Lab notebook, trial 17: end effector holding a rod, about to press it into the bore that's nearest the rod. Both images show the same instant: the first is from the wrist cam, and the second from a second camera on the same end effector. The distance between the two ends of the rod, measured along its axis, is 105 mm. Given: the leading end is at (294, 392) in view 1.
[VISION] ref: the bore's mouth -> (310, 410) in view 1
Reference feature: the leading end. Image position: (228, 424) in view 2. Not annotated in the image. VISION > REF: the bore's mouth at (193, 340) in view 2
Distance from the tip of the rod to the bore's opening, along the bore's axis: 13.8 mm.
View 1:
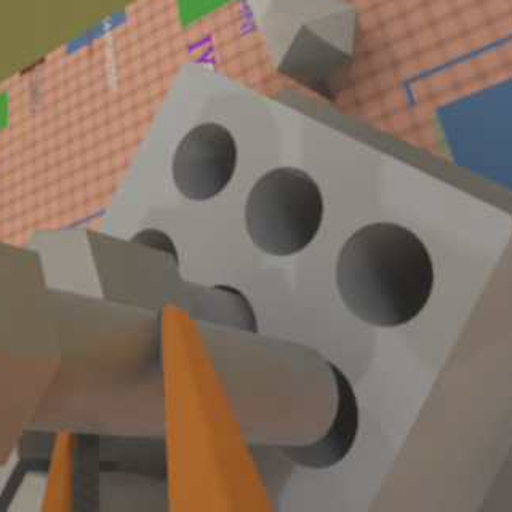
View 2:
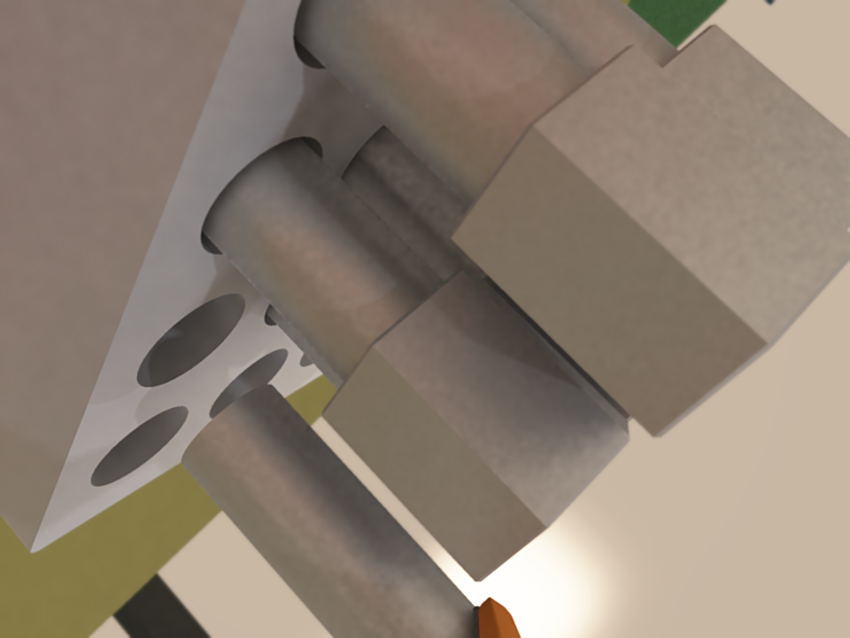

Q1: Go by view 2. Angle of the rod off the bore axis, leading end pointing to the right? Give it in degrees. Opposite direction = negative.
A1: 0

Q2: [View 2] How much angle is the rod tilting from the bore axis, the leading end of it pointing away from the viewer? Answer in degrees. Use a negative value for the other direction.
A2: 0

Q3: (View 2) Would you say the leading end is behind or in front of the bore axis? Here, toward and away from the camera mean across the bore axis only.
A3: Behind

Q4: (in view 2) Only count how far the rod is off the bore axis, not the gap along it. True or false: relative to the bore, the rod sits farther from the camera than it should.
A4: True
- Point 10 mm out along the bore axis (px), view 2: (233, 385)
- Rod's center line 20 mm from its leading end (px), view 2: (312, 517)
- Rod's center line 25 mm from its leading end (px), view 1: (219, 382)
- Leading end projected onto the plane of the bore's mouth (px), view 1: (329, 397)
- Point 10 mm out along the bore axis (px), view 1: (285, 407)
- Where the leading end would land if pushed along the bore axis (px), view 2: (174, 363)
